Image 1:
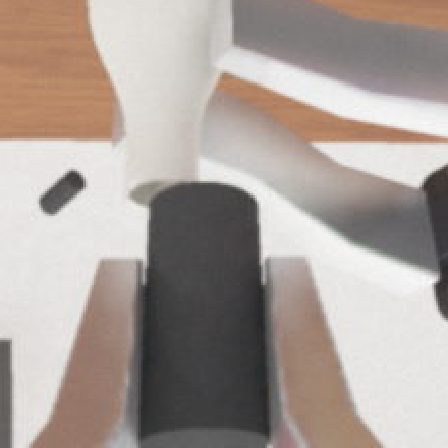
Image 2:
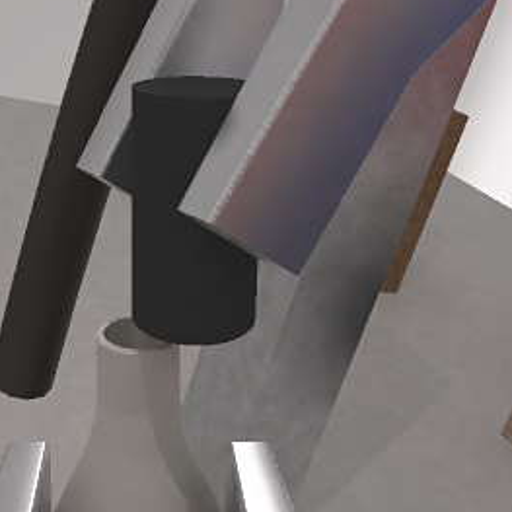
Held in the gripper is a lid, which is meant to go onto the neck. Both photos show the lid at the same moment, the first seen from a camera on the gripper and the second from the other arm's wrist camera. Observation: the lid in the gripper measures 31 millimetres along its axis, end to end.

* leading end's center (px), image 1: (203, 205)
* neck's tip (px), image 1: (160, 195)
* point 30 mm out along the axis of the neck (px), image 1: (153, 410)
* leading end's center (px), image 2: (193, 317)
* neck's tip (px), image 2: (138, 332)
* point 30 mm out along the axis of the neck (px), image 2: (138, 119)
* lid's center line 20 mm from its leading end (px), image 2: (196, 173)
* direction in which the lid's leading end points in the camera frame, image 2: [0.00, 0.96, 0.27]
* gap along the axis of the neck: 3.7 mm
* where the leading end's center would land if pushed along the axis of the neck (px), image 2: (192, 342)
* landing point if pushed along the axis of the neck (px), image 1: (203, 182)

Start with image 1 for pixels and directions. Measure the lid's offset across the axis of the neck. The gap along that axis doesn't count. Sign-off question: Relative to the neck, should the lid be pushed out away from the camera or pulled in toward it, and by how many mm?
Out away from the camera, 4.5 mm

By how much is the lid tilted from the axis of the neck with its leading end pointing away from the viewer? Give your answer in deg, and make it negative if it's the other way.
0

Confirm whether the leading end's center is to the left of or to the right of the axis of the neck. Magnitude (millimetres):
right, 6.5 mm

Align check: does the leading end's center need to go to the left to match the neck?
yes

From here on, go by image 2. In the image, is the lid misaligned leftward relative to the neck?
No

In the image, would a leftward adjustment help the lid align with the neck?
Yes
